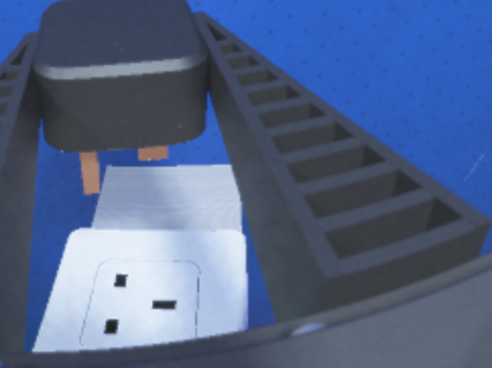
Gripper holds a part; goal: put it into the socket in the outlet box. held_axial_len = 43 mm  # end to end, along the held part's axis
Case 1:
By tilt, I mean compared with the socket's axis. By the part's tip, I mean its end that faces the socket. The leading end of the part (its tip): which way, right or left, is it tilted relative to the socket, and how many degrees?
Left, 2°
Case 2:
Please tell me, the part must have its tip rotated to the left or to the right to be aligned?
To the right.
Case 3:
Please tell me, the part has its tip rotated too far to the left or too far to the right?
Too far to the left.
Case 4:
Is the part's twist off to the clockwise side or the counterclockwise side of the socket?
counterclockwise
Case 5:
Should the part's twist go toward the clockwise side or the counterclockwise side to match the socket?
clockwise
